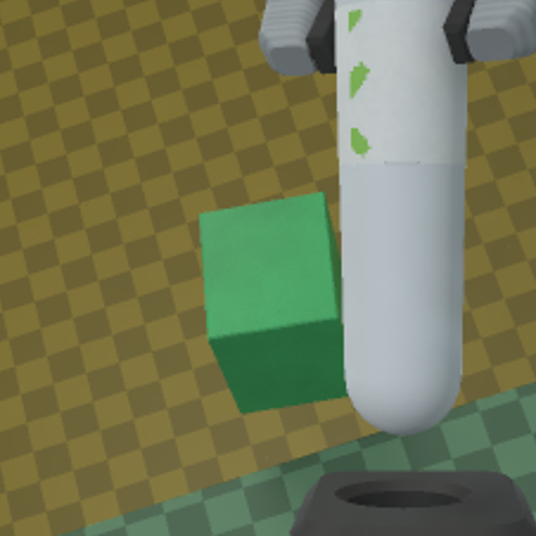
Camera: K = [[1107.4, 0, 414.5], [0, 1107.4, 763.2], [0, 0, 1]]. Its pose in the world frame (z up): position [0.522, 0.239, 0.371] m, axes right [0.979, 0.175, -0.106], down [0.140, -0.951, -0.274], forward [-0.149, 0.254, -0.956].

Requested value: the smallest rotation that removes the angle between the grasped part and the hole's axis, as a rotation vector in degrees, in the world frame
[0, 0, 0]
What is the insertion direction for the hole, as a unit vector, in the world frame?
[0.06, -0.75, -0.66]
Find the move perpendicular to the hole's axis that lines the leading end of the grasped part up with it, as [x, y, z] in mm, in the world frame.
[0.0, 0.0, 0.0]
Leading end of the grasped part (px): [403, 433]
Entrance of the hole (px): [403, 493]
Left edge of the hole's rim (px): [344, 493]
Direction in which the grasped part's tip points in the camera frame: [0.00, 0.90, 0.43]
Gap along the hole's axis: 7 mm
